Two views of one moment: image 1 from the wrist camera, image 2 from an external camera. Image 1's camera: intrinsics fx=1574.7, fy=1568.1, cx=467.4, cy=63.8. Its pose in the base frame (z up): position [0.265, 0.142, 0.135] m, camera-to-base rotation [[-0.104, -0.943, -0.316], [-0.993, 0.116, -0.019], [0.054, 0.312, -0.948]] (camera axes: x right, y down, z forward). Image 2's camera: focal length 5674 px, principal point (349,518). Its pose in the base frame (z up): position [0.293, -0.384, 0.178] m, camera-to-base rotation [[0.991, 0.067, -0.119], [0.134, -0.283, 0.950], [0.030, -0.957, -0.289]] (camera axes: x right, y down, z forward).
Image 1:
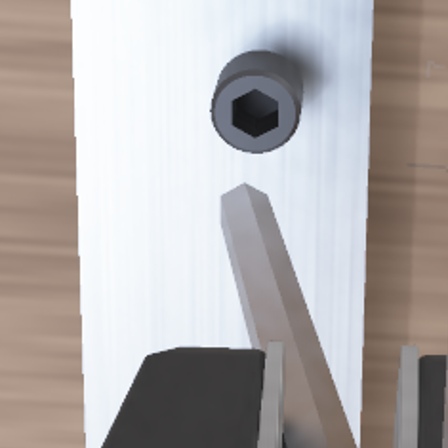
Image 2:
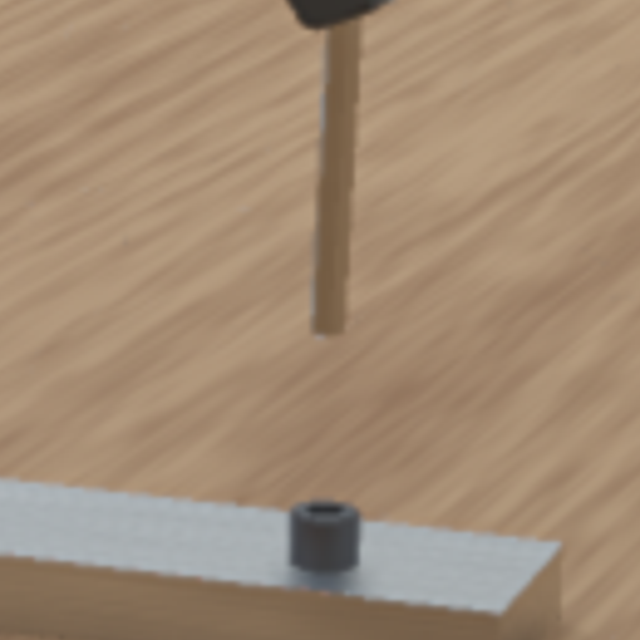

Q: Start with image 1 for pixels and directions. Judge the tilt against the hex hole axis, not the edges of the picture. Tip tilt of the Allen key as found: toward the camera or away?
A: As found, the tip is tilted 6° away from the camera.
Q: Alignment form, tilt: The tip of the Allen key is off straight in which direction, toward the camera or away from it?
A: The tip is off straight by 6° away from the camera.
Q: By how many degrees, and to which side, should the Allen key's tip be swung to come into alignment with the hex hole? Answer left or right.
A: 9 degrees, right
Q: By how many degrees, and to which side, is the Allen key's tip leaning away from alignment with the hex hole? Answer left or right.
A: 9 degrees, left
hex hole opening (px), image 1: (255,113)
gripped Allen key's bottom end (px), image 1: (243,207)
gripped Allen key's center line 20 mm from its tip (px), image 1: (277,318)
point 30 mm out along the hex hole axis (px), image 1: (220,274)
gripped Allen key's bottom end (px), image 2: (326,331)
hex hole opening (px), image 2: (325,509)
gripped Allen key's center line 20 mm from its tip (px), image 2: (336,147)
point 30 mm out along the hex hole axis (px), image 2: (333,219)
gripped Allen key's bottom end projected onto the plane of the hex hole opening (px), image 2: (321,510)
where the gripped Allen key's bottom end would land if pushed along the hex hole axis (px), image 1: (261,116)
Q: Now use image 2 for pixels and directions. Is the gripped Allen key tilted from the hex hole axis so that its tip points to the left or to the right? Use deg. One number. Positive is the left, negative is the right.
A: 1
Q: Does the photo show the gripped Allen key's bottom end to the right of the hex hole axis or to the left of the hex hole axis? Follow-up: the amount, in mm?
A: left, 0.4 mm
